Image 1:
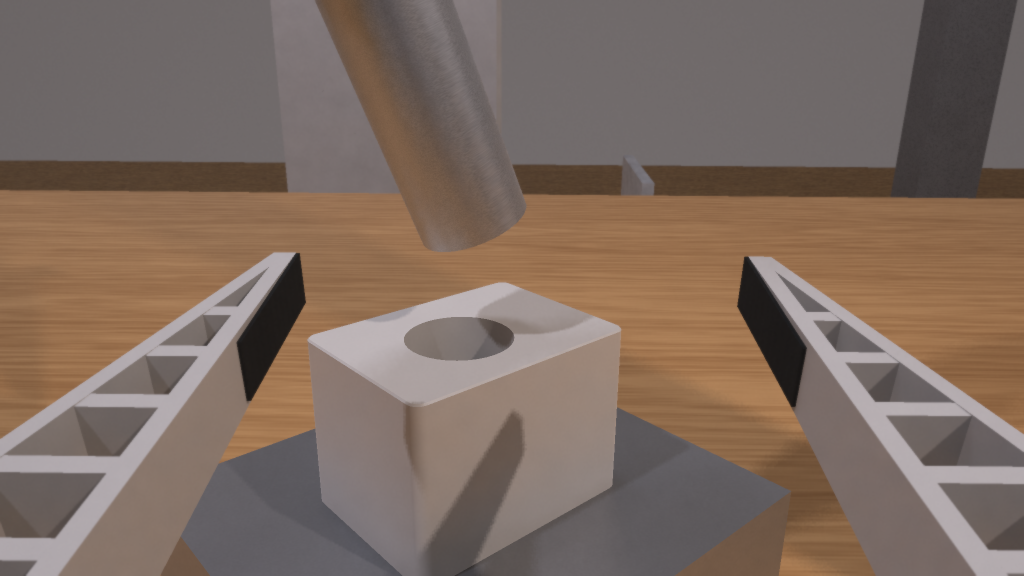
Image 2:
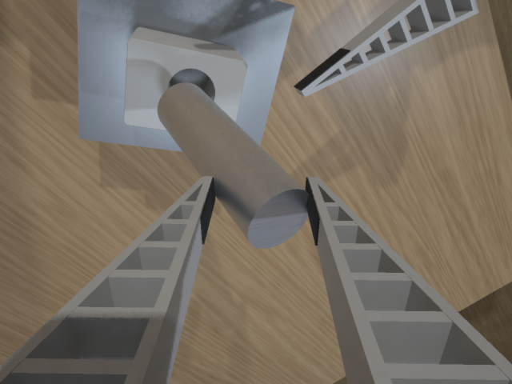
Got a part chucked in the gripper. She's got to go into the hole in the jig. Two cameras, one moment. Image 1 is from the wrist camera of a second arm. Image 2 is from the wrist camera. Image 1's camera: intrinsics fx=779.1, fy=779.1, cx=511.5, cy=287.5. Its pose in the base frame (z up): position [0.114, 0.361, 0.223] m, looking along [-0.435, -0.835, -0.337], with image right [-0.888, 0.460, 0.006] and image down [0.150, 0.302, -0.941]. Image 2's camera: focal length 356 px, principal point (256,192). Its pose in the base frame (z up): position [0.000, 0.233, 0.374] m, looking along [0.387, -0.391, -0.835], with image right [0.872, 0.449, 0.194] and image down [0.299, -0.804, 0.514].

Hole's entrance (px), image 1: (459,337)
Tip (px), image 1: (473,221)
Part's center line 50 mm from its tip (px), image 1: (403,46)
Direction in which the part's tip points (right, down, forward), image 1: [0.32, 0.82, 0.48]
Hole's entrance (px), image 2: (191,92)
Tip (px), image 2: (183,107)
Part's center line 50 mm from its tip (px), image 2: (221,151)
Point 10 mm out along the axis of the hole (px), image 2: (192,97)
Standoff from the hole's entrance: 32.4 mm
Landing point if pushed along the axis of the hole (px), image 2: (181,92)
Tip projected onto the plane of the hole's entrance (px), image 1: (475,330)
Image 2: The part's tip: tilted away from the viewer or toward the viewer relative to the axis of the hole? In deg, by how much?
Toward, 10.1°
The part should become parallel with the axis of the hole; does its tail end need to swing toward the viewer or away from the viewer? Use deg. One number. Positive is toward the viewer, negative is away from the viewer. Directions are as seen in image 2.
10.1
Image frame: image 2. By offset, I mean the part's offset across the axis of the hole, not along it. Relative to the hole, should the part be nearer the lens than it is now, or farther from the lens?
Farther
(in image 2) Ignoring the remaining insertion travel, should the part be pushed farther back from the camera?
Yes.
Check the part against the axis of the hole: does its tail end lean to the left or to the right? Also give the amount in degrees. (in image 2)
Right, 19.4°
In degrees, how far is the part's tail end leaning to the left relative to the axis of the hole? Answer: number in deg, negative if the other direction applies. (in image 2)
-19.4
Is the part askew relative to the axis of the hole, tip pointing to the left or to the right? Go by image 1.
Right
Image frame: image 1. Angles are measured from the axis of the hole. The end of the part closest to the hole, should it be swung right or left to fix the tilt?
It should be swung left.
